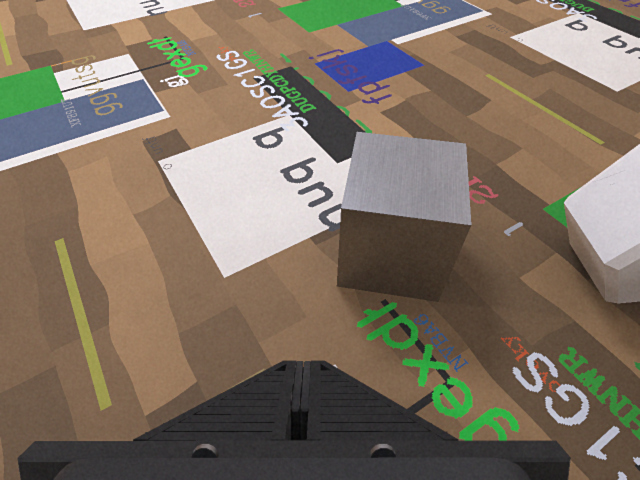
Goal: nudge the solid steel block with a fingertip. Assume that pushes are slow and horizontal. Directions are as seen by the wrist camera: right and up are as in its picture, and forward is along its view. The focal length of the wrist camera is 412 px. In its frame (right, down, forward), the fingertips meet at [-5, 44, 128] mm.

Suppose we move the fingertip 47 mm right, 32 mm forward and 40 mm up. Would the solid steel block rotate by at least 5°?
Yes.
